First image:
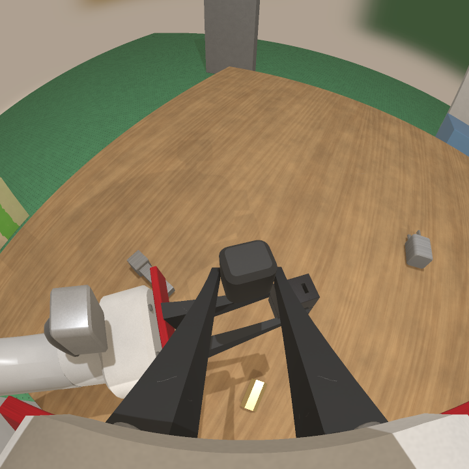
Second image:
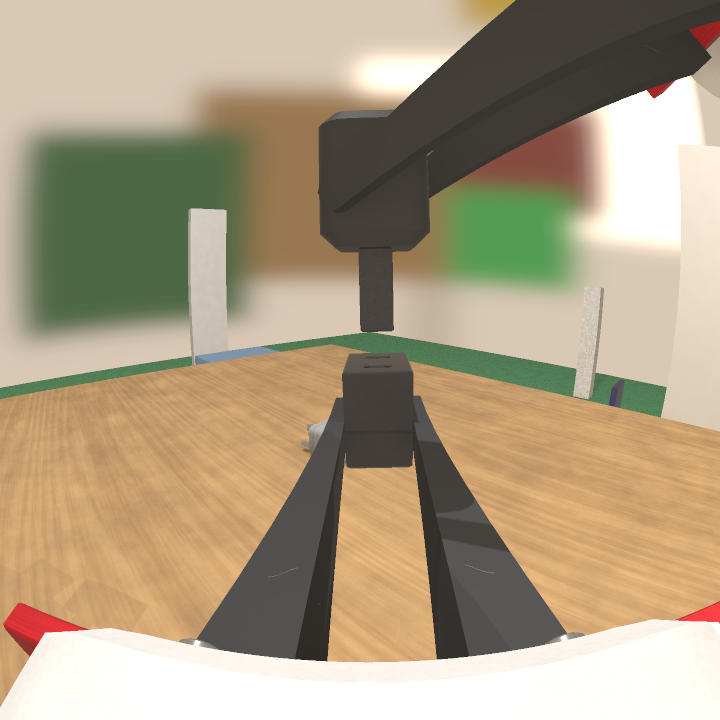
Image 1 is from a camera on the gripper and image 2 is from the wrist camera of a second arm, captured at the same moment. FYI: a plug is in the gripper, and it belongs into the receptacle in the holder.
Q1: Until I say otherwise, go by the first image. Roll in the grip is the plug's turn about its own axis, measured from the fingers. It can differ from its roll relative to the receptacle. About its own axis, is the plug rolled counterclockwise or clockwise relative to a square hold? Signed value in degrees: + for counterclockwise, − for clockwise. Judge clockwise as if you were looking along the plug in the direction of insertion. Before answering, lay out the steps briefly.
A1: Across its tip, its midline runs from (233, 299) to (256, 293)
Square in the fingers, that would run from (232, 296) to (256, 296)
So it's rolled about 17° counterclockwise
=> 17
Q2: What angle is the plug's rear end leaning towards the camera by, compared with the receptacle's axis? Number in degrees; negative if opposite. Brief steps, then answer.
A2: Tip at (244, 296)
30 mm back along its center line: (246, 271)
If it were straight, that would be at (246, 271)
The difference has a component of 0.1 px towards the camera
At about 1.8 px/mm, that's 0.1 / 1.8 = 0.1 mm
Its rear end leans asin(0.1 / 30) = 0° that way
=> 0
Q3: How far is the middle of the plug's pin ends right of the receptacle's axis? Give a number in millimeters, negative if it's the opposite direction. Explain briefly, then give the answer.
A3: Tip at (244, 296), receptacle at (296, 290)
Gap along the axis ≈ 15.4 mm
Pushed straight in, it lands at (243, 305)
Its miss has a component of 46.1 px left
Scale that way ≈ 1.53 px/mm
Offset = 46.1 / 1.53 = 30.1 mm
=> -30.1
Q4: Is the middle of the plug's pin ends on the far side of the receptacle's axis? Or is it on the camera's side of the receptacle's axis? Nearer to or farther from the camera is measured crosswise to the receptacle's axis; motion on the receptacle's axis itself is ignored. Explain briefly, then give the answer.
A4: The first image: tip at (244, 296), receptacle at (296, 290)
The second image: tip at (376, 327), receptacle at (377, 361)
Let g be the gap along the axis, d the offset away from the first image's camera, and s the offset to the right in the first image
s ≈ -30.2 mm
In the first image it looks -16.2 mm out along the axis: 0.47 g + 0.87 d + 0.16 s = -16.2
In the second image it looks 7.0 mm out along the axis: 0.98 g + 0.12 d + 0.18 s = 7.0
Solving: g = 15.3 mm, d = -21.3 mm
=> Camera's side
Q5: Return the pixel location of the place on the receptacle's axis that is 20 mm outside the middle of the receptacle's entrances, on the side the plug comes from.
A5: (303, 276)
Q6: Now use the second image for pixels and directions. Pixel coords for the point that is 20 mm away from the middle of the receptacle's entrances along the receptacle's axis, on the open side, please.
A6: (375, 295)
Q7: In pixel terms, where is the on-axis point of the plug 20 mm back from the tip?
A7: (374, 230)
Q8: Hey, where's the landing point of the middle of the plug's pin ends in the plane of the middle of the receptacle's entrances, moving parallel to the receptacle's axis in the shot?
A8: (378, 398)
